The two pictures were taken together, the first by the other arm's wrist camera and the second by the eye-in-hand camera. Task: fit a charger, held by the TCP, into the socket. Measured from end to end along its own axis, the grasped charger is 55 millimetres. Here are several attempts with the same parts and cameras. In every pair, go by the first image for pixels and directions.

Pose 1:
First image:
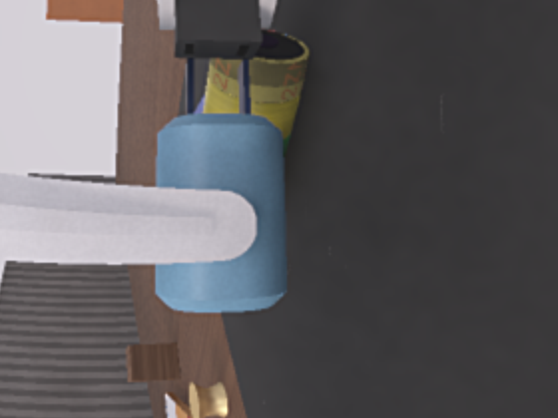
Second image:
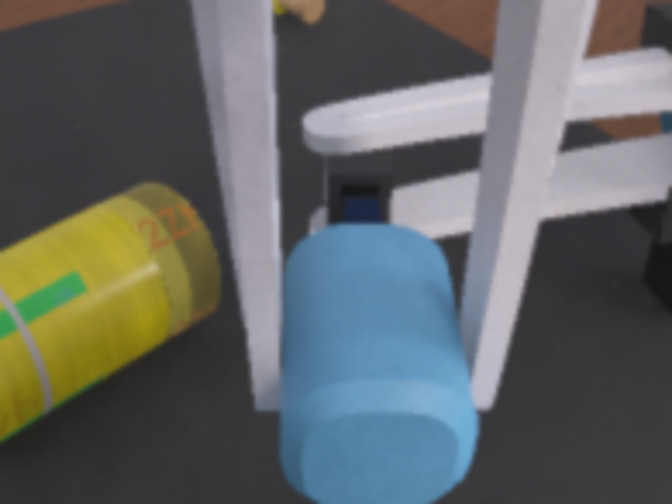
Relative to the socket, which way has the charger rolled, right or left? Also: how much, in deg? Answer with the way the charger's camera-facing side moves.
0°
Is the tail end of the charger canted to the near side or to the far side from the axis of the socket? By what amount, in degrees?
0°
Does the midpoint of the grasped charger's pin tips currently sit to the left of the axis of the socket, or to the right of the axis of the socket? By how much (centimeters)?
0.00 cm
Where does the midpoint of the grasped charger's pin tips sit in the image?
(216, 62)
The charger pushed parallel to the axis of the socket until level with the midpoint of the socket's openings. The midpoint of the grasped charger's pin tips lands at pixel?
(216, 50)

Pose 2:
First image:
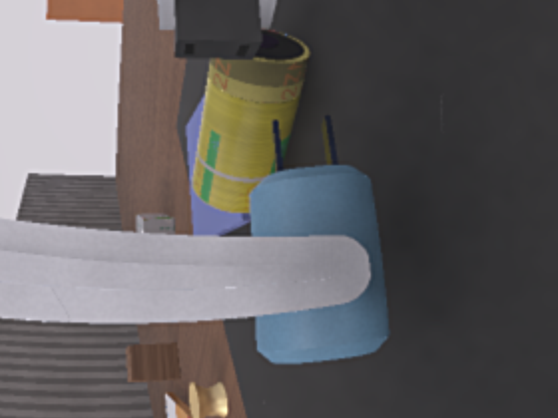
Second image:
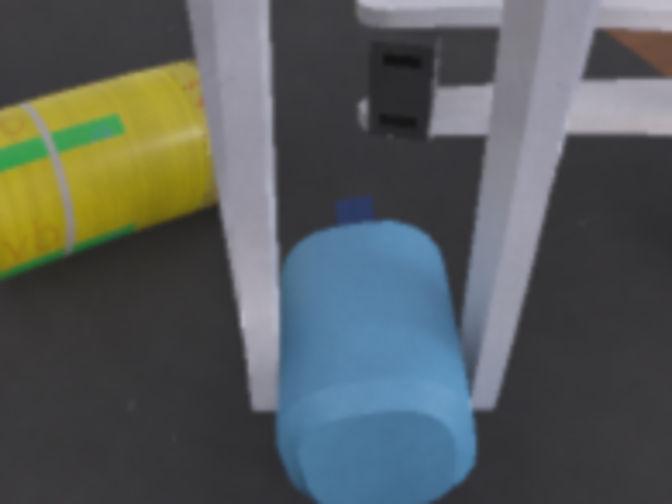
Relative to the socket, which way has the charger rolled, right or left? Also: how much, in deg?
left, 11°
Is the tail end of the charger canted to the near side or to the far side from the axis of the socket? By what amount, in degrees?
near side, 11°
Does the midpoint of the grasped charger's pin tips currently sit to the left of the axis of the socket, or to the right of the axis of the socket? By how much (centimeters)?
right, 1.94 cm
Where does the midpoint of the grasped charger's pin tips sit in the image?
(300, 122)
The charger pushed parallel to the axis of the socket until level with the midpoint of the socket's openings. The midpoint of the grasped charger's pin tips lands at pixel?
(295, 58)

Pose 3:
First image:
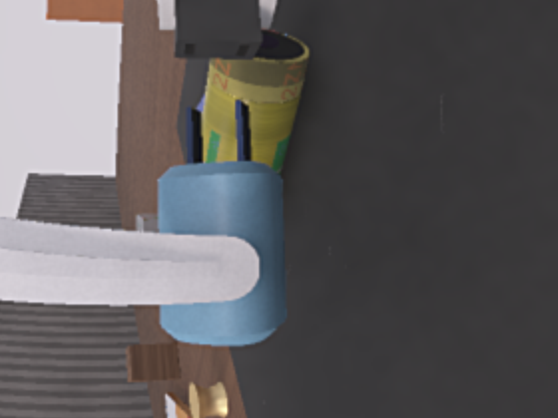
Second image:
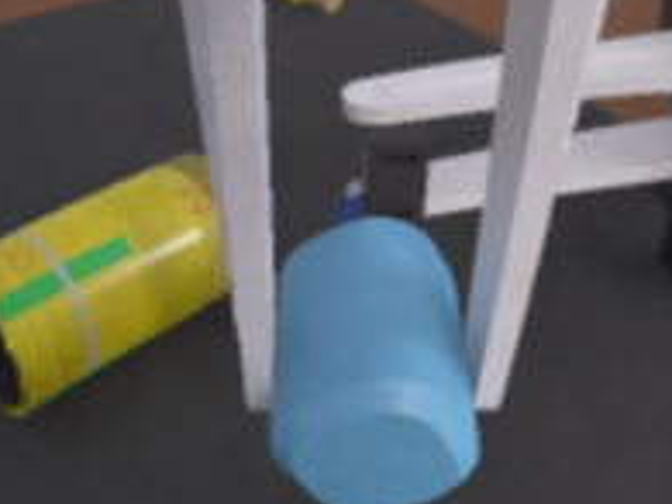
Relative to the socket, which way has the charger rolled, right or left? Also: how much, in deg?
left, 29°
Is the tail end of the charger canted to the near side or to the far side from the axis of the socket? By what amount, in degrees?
far side, 2°
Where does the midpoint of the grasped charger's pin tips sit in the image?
(217, 105)
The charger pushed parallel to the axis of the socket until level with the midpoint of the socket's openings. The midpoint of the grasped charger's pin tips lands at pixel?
(216, 60)

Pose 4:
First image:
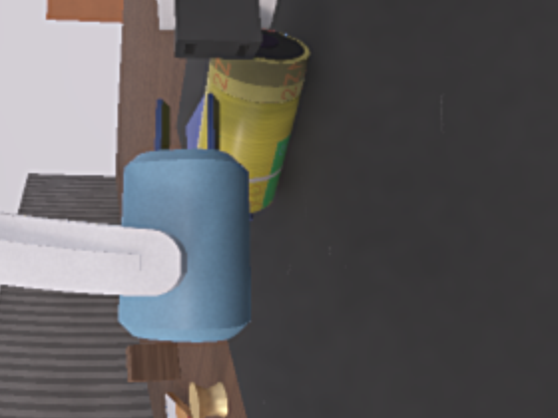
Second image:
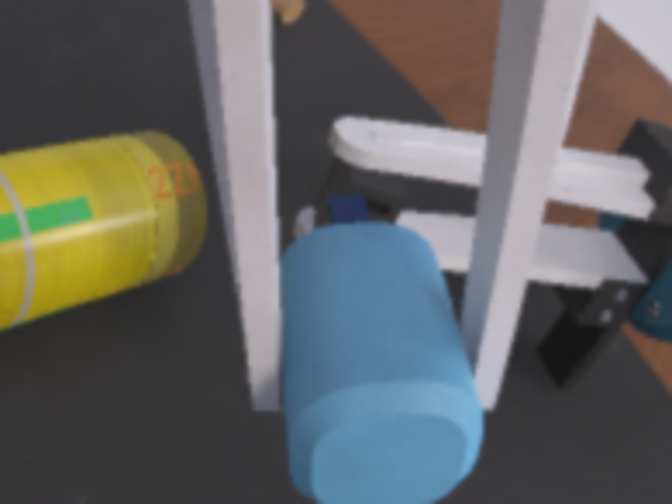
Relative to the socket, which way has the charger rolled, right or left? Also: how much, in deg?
left, 21°
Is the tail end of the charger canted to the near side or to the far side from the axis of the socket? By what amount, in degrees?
near side, 4°
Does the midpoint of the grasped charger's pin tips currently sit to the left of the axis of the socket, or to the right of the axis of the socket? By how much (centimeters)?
left, 0.70 cm
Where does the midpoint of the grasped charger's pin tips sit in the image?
(188, 99)
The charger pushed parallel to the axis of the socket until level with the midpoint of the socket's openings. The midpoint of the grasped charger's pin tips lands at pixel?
(188, 59)

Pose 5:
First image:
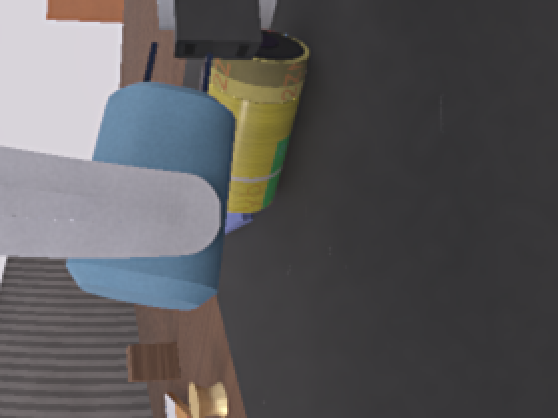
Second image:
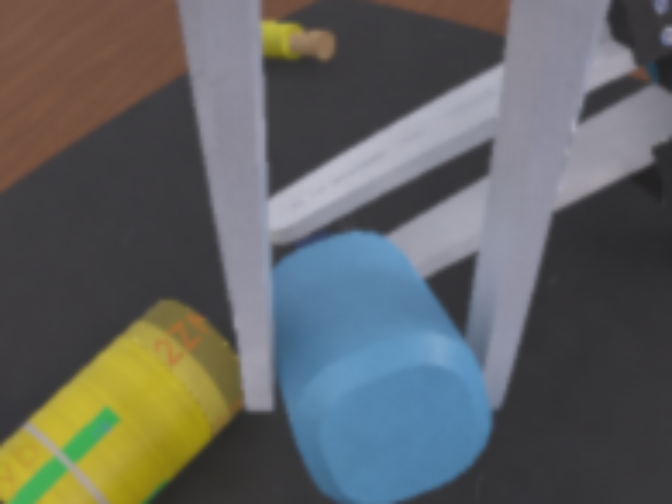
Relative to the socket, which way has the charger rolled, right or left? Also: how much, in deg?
right, 4°
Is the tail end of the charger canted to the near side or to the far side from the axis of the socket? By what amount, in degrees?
near side, 15°
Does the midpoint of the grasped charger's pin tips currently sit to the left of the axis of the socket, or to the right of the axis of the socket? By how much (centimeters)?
left, 0.83 cm
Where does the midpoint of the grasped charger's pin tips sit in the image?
(181, 54)
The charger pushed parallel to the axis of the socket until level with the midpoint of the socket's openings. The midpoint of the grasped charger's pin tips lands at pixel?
(181, 46)

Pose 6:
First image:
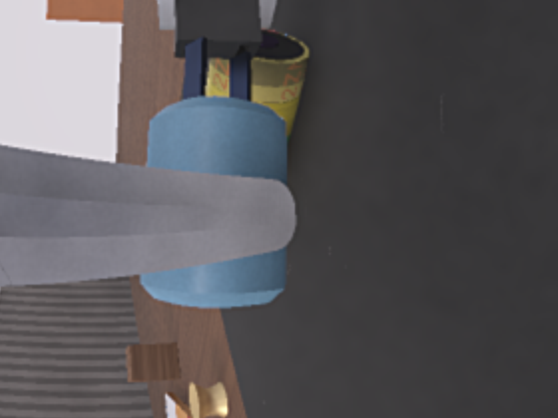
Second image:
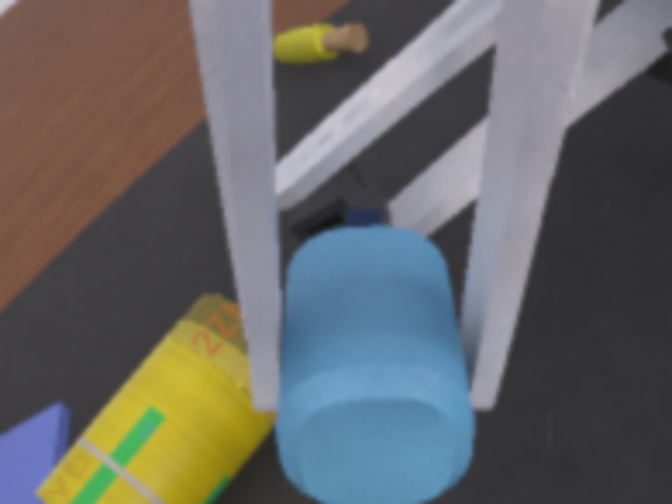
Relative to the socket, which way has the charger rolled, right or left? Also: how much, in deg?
right, 30°
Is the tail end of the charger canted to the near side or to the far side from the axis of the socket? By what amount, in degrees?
near side, 1°
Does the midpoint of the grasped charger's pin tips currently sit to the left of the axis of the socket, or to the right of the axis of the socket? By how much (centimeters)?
right, 0.06 cm
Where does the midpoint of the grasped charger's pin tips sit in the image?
(219, 47)
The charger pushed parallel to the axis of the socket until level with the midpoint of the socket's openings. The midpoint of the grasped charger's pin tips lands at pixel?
(218, 42)
